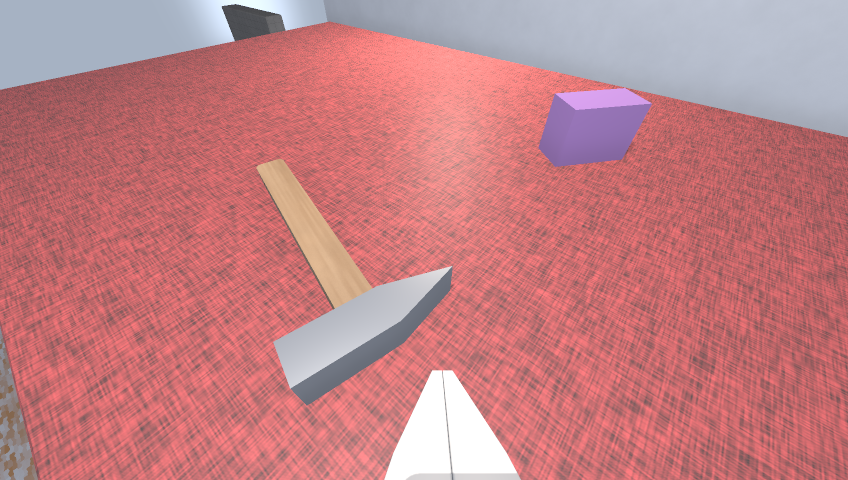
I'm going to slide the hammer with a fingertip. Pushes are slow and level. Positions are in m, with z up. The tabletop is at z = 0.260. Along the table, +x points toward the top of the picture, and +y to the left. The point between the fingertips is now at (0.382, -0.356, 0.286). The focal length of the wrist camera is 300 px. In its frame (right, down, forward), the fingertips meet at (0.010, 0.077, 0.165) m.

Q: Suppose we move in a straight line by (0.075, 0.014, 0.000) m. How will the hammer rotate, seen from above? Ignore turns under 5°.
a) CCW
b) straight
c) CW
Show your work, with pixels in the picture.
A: The push goes from (442, 379) to (418, 271).
In the picture, it goes mostly up.
The center of mass is at (356, 316). Projected to the push's height, it's at (353, 307).
The push's line passes right of the center of mass.
Pushing up, right of the center of mass, turns it counterclockwise.
Answer: a

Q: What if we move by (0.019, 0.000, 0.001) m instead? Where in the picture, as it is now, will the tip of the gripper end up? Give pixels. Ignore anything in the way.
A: (440, 344)

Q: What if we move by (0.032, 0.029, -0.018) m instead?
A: (395, 339)
